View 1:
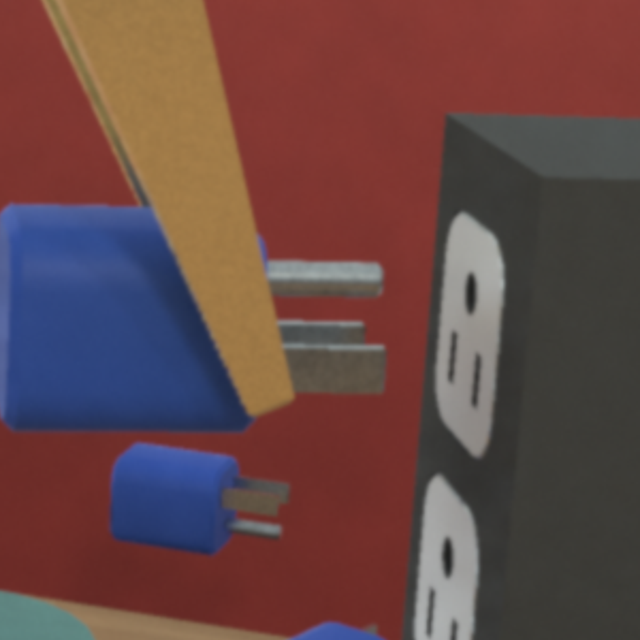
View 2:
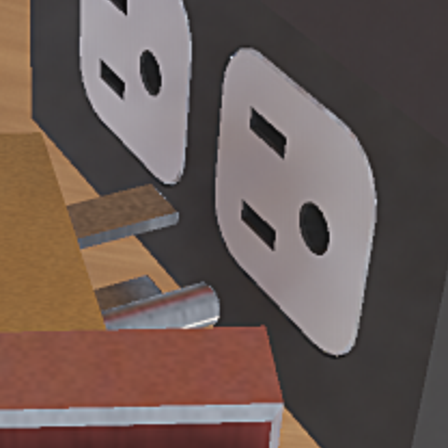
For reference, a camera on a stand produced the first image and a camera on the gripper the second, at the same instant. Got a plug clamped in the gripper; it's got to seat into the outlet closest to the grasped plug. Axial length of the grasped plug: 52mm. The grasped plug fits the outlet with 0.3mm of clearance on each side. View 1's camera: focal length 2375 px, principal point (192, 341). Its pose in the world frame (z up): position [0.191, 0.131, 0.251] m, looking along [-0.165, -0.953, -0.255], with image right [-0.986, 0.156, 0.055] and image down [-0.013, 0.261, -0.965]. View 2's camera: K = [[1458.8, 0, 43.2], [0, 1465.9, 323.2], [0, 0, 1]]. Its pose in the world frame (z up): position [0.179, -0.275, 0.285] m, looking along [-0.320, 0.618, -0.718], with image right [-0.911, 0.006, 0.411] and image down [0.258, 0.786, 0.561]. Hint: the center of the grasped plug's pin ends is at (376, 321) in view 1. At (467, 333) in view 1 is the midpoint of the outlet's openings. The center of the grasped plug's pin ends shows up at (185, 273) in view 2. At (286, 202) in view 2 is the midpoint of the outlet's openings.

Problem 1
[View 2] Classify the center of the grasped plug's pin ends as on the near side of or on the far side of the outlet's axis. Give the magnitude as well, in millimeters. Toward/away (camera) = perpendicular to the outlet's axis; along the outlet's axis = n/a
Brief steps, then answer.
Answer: View 2: tip at (185, 273), outlet at (286, 202)
View 1: tip at (376, 321), outlet at (467, 333)
Let g be the gap along the axis, d the offset away from view 2's camera, and s the offset downward in view 2
s ≈ 4.7 mm
In view 2 it looks 12.7 mm out along the axis: 0.87 g + 0.48 d - 0.01 s = 12.7
In view 1 it looks -1.5 mm across the axis (down is positive): 0.91 d - 0.42 s = -1.5
Solving: g = 14.4 mm, d = 0.5 mm
Answer: 0.5 mm to the far side
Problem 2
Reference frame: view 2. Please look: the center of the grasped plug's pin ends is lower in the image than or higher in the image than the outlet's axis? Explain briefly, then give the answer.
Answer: Tip at (185, 273), outlet at (286, 202)
Gap along the axis ≈ 14.3 mm
Pushed straight in, it lands at (294, 242)
Its miss has a component of 41.4 px toward the bottom of the picture
Scale that way ≈ 8.74 px/mm
Offset = 41.4 / 8.74 = 4.7 mm
Answer: lower
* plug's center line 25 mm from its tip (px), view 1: (198, 319)
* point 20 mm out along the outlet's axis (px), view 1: (328, 332)
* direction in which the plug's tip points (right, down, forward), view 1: [0.99, 0.01, 0.16]
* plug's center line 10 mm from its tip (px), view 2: (105, 296)
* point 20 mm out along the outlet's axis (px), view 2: (130, 244)
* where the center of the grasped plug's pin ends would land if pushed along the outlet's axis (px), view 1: (476, 323)
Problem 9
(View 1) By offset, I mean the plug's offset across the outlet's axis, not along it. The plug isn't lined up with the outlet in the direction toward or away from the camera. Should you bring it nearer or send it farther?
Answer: Farther
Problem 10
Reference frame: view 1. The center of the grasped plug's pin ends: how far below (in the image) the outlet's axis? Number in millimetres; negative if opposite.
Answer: -1.5
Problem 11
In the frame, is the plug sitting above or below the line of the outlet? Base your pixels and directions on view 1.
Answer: Above
